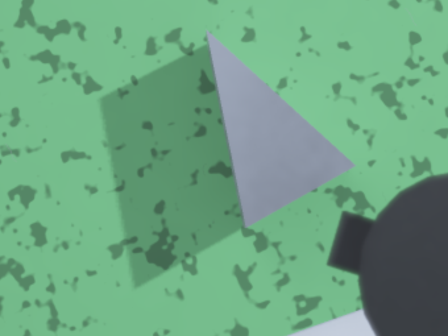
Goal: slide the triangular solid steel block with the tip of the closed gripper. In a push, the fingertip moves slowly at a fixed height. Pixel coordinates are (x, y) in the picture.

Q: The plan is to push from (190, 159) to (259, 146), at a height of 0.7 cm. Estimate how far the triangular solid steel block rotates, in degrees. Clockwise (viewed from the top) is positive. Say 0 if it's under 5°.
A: 0
